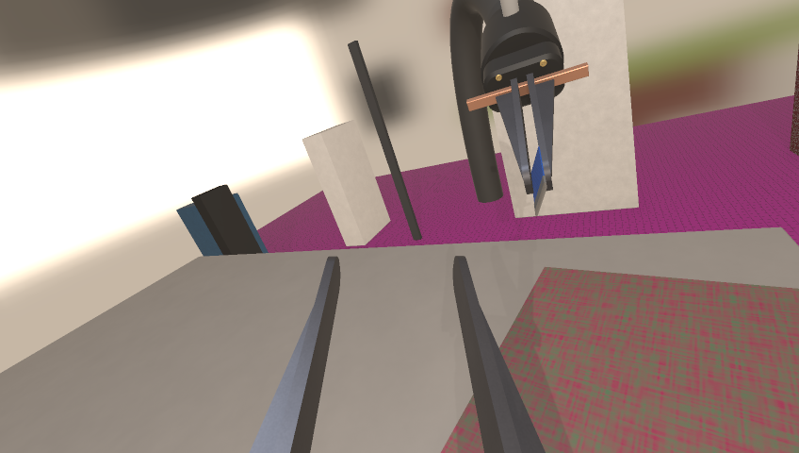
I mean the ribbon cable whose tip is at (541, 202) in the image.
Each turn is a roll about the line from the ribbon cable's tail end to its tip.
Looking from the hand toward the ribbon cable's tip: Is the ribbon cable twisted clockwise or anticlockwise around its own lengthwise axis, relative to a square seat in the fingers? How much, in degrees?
anticlockwise, 20 degrees
